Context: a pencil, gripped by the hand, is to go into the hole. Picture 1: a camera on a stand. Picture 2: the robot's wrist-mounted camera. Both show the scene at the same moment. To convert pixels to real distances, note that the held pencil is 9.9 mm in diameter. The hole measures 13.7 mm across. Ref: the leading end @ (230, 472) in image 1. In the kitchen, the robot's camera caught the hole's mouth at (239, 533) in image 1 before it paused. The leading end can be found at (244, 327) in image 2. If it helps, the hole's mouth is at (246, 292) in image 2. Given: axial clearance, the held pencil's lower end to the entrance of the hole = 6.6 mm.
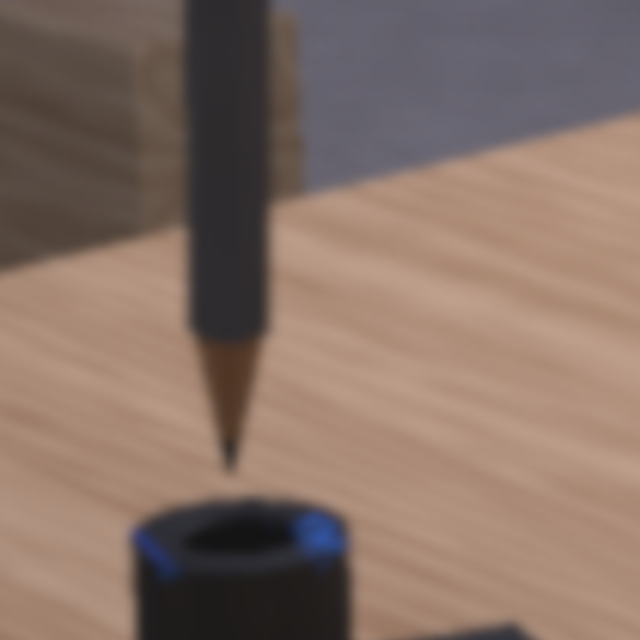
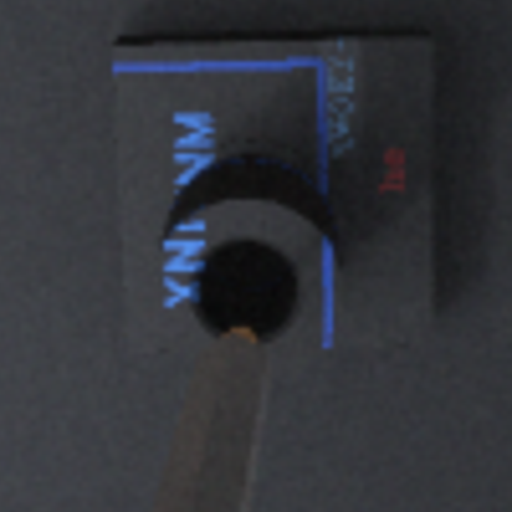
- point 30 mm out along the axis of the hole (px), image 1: (226, 286)
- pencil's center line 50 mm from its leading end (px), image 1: (226, 51)
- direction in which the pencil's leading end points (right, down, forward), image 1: [-0.01, 0.92, 0.39]
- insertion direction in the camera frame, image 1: [0.03, 0.92, 0.40]
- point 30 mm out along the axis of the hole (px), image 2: (239, 365)
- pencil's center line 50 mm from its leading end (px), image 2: (210, 472)
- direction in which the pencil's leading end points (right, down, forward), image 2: [0.07, -0.30, 0.95]
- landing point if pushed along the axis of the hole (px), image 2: (245, 312)
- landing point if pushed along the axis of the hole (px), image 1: (233, 525)

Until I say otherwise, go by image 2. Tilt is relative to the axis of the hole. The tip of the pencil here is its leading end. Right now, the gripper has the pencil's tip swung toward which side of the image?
Right

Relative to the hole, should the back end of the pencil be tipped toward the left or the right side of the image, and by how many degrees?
Toward the right side, 2 degrees

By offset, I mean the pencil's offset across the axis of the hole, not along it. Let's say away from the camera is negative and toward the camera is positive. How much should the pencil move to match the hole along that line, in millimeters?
+2.9 mm

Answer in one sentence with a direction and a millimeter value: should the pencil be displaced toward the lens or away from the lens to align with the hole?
It should be displaced 2.9 mm toward the lens.

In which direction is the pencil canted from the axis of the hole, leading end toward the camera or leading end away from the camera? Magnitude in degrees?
0°
